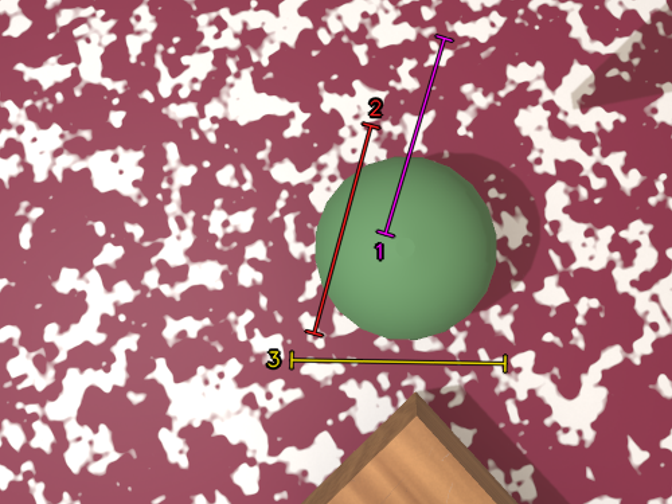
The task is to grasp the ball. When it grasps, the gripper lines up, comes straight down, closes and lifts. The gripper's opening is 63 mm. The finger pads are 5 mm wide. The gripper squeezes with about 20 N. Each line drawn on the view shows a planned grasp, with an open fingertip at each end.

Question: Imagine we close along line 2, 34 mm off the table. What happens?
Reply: It slips out as the fingers close.
